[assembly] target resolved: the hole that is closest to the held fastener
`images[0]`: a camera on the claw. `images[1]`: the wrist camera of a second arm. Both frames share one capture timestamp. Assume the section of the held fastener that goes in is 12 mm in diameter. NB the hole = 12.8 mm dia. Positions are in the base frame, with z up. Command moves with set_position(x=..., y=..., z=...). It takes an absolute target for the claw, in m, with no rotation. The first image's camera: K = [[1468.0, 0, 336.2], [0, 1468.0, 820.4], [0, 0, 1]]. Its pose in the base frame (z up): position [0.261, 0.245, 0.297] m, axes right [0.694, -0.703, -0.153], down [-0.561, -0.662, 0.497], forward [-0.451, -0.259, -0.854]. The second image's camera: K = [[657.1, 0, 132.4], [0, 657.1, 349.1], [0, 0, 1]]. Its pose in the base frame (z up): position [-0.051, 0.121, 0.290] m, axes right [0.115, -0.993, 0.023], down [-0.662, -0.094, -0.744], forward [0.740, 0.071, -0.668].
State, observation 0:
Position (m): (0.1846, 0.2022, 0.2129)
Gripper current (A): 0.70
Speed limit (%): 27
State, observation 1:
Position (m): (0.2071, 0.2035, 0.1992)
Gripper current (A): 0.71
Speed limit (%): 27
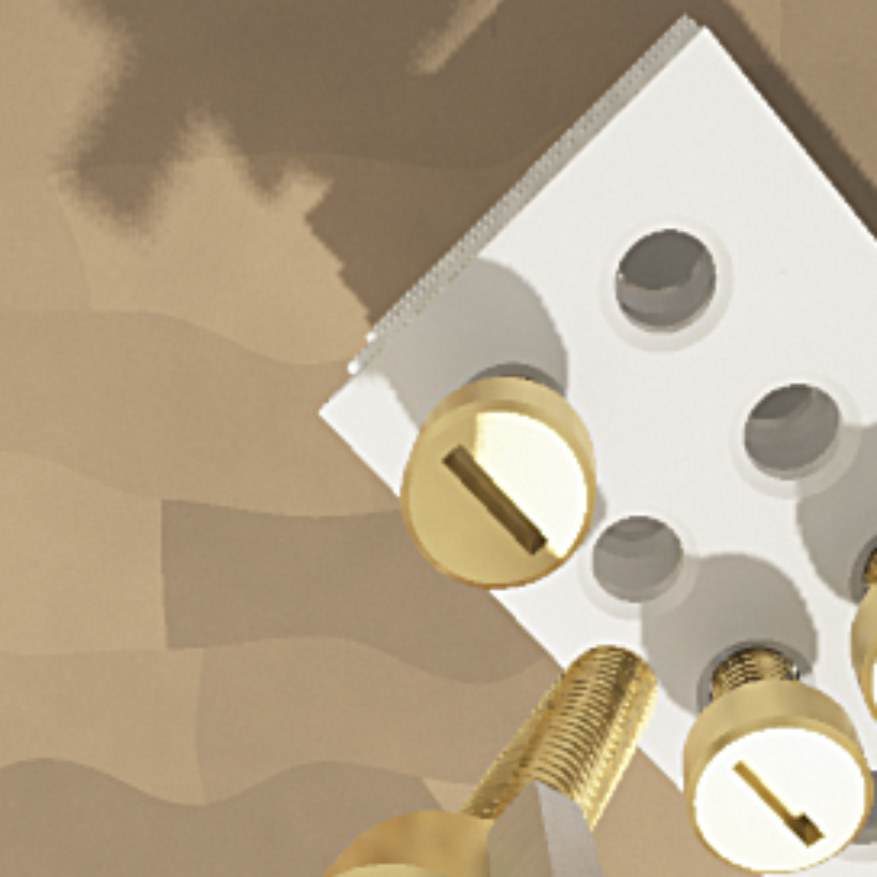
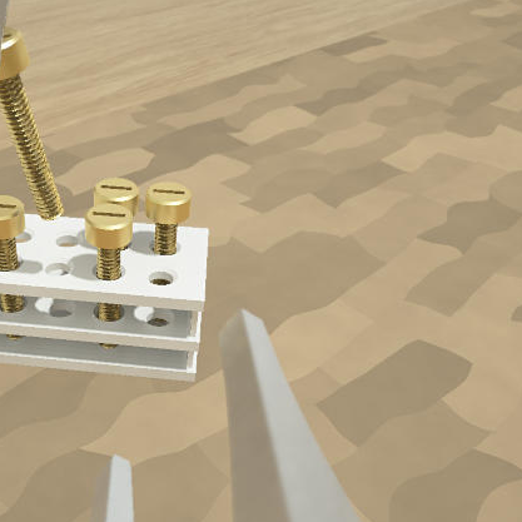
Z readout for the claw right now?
0.1992
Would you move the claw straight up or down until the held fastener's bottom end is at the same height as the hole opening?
set_position(x=0.2071, y=0.2035, z=0.1661)
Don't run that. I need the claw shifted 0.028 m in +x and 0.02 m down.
set_position(x=0.2351, y=0.2035, z=0.1792)
